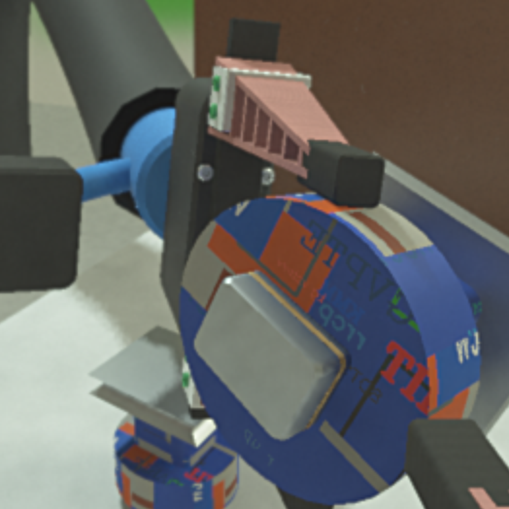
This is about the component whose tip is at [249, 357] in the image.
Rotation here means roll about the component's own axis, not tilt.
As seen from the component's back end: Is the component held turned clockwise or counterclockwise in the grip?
Counterclockwise
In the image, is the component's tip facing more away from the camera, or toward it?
Toward
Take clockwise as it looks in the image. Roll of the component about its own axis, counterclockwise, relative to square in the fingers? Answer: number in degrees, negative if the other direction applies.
-20
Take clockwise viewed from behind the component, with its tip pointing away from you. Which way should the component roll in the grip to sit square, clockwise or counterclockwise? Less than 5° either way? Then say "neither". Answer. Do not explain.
Clockwise
